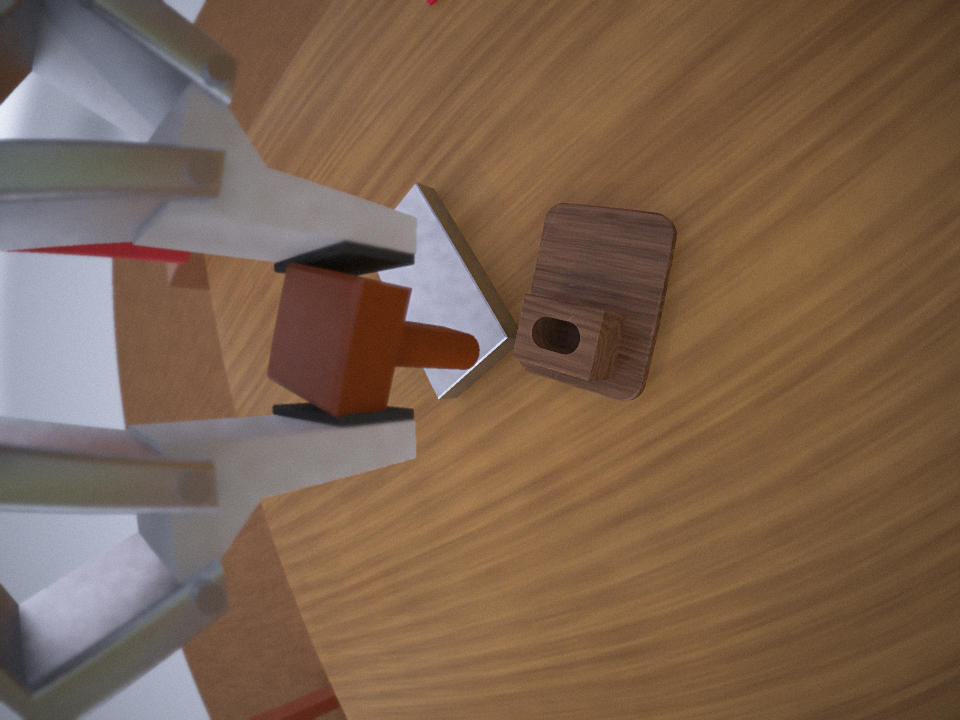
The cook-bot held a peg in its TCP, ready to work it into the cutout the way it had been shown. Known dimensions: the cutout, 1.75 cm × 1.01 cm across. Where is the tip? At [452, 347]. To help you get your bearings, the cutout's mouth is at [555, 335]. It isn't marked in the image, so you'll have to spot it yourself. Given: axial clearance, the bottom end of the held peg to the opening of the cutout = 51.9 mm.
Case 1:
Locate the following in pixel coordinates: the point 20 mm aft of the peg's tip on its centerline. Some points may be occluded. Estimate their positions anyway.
[387, 341]
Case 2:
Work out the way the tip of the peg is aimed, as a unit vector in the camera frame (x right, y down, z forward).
[0.58, 0.04, 0.82]
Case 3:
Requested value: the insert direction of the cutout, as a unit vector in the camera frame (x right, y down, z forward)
[0.63, 0.00, 0.78]
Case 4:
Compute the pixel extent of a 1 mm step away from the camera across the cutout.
2.8
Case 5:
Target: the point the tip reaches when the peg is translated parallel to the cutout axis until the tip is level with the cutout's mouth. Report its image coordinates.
[568, 350]
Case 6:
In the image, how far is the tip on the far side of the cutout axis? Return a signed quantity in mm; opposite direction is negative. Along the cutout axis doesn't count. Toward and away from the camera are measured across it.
-4.8
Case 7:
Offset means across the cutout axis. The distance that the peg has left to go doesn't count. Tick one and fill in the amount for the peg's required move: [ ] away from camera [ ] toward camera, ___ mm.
Away from camera, 4.8 mm
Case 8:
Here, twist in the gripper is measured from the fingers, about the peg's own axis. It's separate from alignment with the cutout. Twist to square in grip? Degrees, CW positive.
-14.5°
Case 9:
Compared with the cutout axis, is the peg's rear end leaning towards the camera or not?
yes
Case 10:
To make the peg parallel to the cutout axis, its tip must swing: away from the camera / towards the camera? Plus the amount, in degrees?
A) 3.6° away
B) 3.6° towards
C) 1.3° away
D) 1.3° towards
B
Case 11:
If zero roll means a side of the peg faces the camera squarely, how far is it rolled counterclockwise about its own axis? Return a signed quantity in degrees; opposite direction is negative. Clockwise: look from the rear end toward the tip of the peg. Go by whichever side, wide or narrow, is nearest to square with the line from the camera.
-9.2
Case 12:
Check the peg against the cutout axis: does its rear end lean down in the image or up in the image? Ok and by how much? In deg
2.7° up
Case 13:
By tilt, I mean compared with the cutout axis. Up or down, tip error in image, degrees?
Down 2.7°
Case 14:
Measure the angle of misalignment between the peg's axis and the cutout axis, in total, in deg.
4.5
